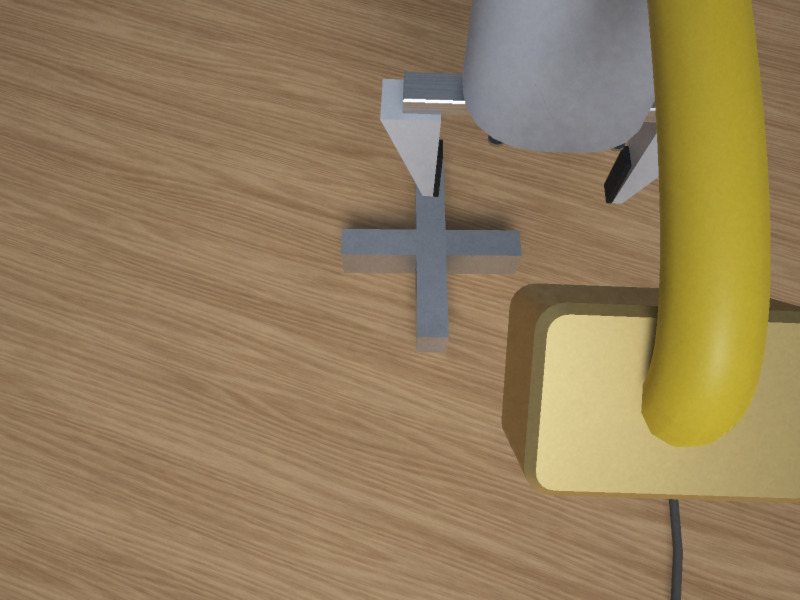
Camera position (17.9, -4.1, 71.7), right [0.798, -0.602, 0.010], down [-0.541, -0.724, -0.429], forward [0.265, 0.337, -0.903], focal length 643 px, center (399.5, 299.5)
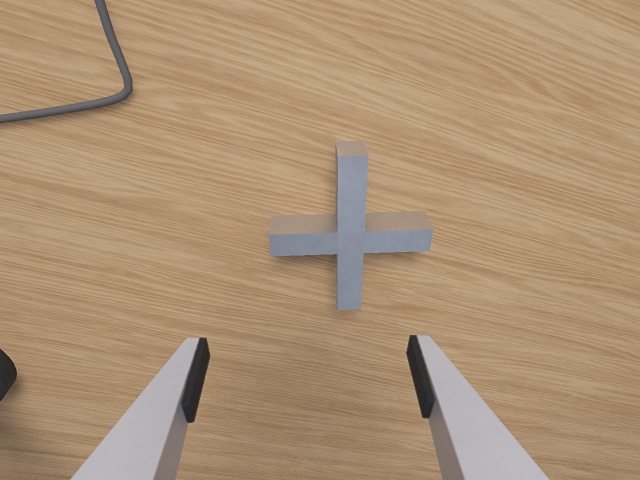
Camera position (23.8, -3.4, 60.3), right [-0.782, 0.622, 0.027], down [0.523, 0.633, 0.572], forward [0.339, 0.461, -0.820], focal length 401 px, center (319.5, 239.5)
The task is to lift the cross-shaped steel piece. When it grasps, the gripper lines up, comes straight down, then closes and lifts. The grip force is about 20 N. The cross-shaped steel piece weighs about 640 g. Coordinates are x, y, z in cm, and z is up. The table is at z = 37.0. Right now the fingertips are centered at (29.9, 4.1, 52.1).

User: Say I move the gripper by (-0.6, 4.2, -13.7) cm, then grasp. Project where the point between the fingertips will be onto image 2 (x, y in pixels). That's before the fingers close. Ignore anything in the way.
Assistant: (358, 204)

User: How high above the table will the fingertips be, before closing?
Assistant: 1.4 cm

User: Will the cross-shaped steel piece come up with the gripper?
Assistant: Yes.

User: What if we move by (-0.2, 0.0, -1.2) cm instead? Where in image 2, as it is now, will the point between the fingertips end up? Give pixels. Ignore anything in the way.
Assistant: (314, 314)

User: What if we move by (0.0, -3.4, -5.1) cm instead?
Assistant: (249, 189)
